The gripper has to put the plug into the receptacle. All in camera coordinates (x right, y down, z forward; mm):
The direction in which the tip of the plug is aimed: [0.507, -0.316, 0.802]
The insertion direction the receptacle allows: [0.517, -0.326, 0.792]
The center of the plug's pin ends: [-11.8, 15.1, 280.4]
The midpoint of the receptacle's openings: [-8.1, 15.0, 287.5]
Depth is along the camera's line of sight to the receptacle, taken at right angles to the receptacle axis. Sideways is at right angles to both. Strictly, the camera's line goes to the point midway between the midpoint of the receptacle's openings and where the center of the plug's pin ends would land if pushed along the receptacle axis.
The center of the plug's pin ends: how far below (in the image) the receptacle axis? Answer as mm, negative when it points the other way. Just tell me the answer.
-2
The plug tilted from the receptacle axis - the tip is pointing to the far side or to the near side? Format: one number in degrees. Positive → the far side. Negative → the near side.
+1.0
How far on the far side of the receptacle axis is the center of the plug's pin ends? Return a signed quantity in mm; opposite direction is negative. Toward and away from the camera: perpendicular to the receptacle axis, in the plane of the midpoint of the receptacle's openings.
-2
